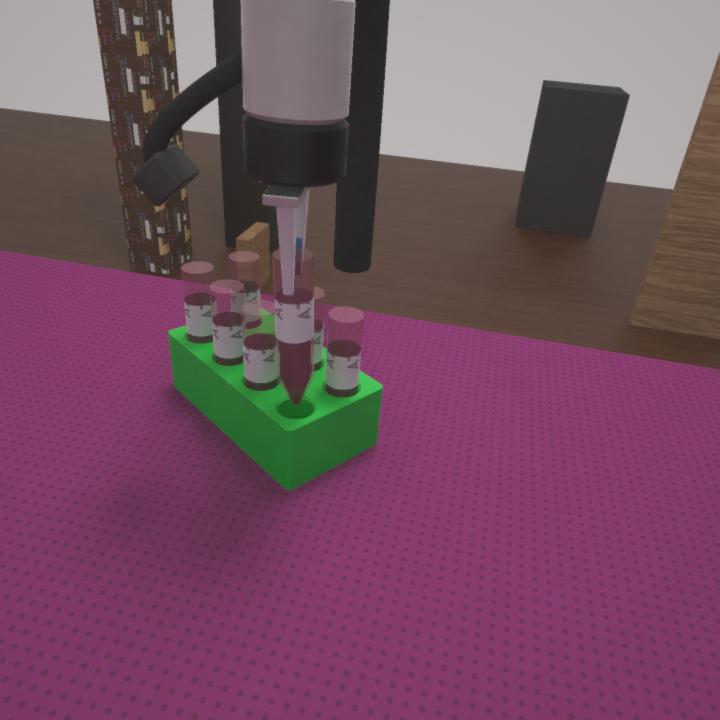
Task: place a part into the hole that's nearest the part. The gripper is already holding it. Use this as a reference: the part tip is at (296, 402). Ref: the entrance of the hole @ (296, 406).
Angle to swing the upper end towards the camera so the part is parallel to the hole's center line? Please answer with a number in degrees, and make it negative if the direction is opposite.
0

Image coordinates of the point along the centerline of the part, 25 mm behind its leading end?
(295, 375)

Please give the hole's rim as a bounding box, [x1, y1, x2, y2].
[277, 396, 314, 417]

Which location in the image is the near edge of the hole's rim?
(296, 417)

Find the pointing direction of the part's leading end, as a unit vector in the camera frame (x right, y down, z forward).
[-0.04, 0.86, 0.51]

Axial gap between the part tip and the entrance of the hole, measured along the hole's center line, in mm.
3.6 mm

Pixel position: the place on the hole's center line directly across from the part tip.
(296, 402)

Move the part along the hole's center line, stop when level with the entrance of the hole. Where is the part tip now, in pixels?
(296, 406)
